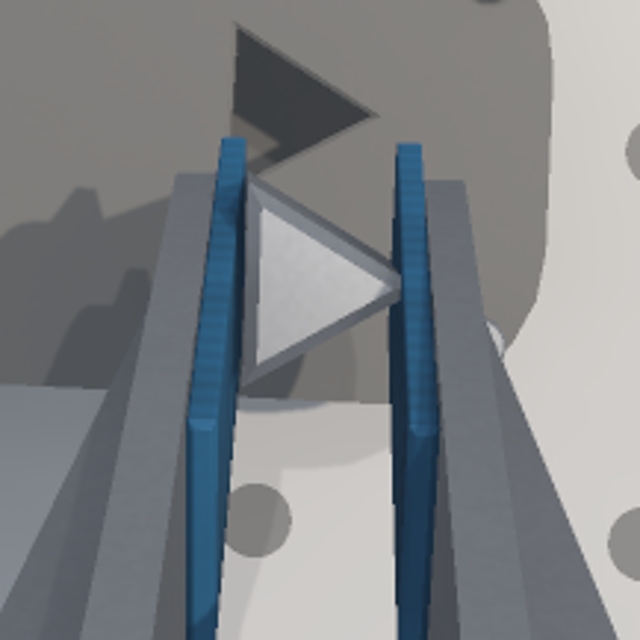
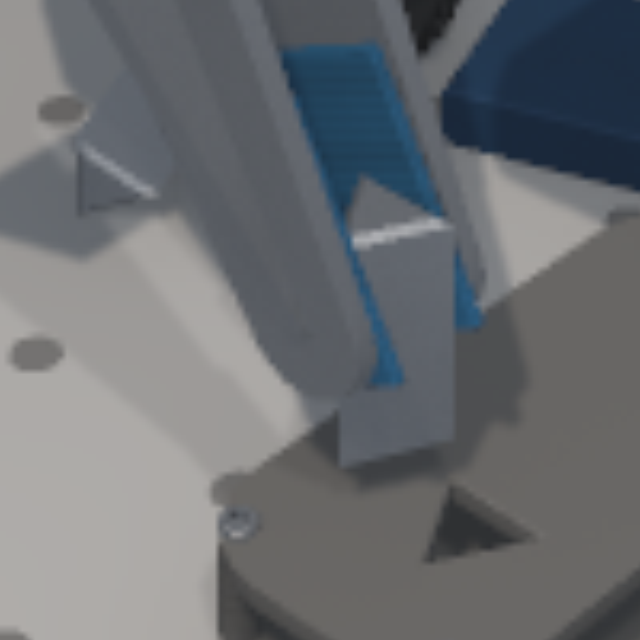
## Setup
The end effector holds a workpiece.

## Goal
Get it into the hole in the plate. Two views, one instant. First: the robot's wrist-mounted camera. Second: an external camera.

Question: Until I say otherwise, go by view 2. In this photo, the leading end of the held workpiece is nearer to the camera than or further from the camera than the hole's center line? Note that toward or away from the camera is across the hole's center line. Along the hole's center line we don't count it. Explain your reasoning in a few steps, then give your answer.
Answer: Tip at [386, 436], hole at [472, 524]
Gap along the axis ≈ 7.3 mm
Pushed straight in, it lands at [385, 484]
Its miss has a component of 39.0 px further from the camera
Scale that way ≈ 6.11 px/mm
Offset = 39.0 / 6.11 = 6.4 mm
Answer: further
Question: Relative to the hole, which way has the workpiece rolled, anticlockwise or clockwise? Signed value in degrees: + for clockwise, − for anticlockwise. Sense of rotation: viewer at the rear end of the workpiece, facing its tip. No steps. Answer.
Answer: -1
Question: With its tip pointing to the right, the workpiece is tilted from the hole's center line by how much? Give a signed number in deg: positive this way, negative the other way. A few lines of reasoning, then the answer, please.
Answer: Tip at [386, 436]
30 mm back along its center line: [382, 234]
If it were straight, that would be at [390, 228]
The difference has a component of 7.4 px to the left
At about 9.35 px/mm, that's 7.4 / 9.35 = 0.8 mm
Its rear end leans asin(0.8 / 30) = 2° that way, so its tip points to the right
Answer: 2
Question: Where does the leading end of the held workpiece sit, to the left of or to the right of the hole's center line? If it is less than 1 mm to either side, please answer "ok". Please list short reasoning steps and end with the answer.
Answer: Tip at [386, 436], hole at [472, 524]
Gap along the axis ≈ 7.3 mm
Pushed straight in, it lands at [385, 484]
Its miss has a component of 87.4 px to the left
Scale that way ≈ 8.85 px/mm
Offset = 87.4 / 8.85 = 9.9 mm
Answer: left
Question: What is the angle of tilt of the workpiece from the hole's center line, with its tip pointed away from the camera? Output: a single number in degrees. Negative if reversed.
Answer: 2
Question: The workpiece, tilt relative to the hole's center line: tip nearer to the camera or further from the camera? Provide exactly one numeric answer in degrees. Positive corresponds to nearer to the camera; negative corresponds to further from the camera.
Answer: -2
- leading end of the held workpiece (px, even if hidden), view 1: [291, 253]
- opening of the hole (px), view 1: [278, 110]
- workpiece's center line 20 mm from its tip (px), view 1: [298, 271]
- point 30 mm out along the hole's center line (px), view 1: [269, 107]
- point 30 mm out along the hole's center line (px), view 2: [479, 321]
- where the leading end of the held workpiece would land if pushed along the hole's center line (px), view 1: [292, 247]
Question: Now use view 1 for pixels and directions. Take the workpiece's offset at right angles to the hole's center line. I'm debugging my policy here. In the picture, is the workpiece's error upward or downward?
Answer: Downward
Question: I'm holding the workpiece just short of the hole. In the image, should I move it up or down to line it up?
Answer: up
